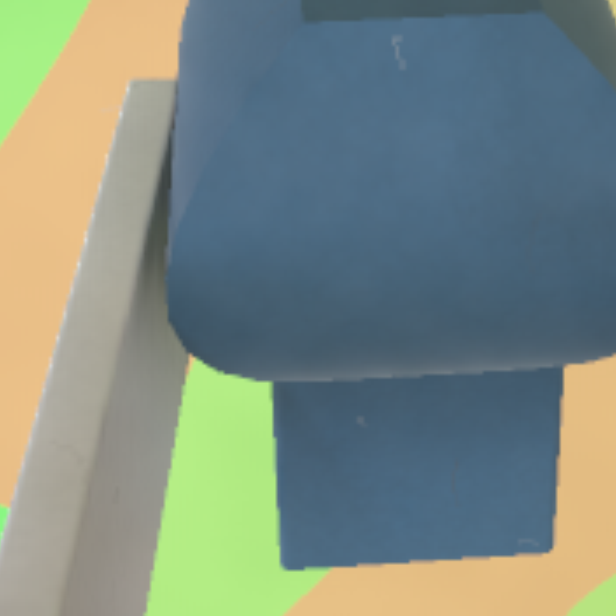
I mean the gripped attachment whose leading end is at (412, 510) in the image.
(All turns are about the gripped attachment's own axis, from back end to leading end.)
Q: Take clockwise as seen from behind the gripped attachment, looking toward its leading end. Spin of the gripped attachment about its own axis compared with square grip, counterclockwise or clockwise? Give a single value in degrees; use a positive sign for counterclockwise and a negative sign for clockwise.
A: +5

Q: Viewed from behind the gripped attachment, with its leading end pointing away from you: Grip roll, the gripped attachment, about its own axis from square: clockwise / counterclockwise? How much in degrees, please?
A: counterclockwise, 5°

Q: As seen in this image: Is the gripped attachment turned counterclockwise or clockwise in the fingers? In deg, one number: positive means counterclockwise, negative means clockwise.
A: +5

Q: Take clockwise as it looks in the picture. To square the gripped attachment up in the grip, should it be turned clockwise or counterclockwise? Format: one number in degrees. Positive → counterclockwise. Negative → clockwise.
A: -5
